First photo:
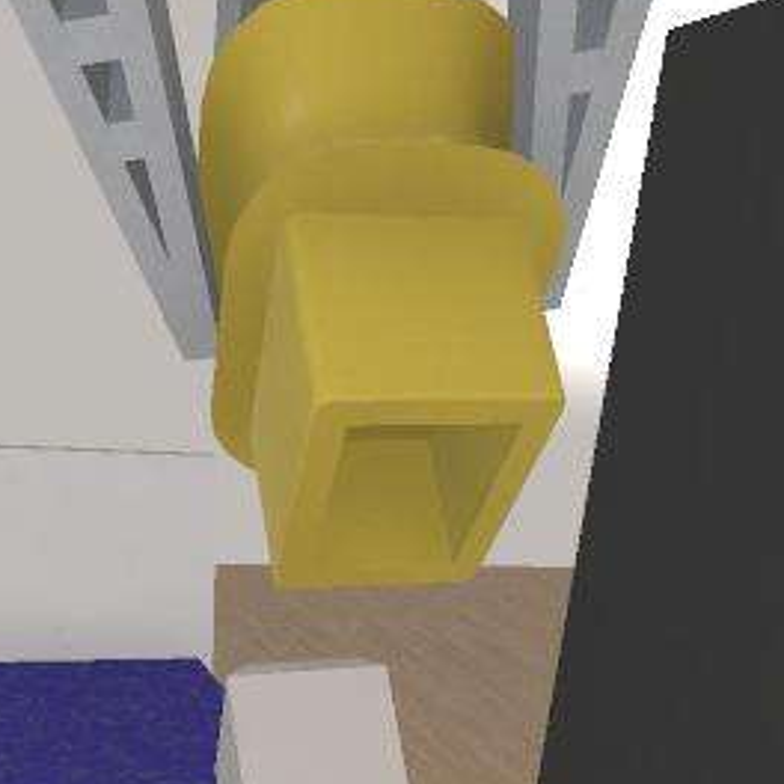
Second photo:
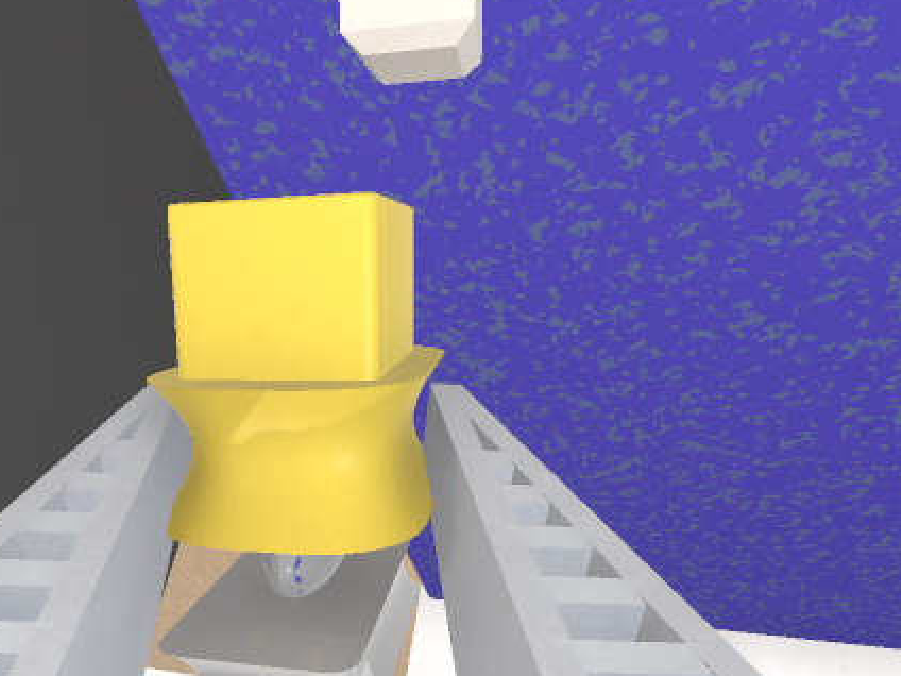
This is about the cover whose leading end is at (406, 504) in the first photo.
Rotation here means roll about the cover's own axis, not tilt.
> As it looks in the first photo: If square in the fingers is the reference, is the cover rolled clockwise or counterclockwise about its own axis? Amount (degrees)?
15° clockwise
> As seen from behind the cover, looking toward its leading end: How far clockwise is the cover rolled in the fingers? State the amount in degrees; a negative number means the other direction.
-15
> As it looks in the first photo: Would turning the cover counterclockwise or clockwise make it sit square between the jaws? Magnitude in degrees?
15° counterclockwise
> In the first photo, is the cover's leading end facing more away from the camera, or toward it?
Toward
